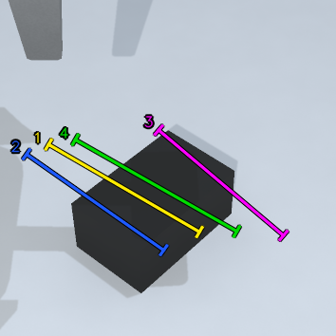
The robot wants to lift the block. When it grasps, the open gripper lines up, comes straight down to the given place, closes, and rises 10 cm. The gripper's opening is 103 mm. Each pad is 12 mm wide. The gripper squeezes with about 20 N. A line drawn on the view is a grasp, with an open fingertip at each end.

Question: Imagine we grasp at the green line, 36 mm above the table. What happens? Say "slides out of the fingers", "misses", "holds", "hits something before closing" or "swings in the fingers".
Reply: misses
